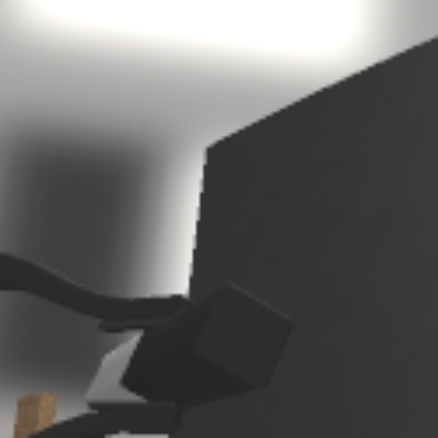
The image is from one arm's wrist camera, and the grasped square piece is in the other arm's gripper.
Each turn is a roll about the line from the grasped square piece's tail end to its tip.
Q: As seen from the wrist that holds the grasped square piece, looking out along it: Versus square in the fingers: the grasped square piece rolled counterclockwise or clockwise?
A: Counterclockwise
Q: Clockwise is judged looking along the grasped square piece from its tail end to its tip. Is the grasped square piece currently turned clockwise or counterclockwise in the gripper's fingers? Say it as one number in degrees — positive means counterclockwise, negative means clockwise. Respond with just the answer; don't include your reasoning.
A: +18
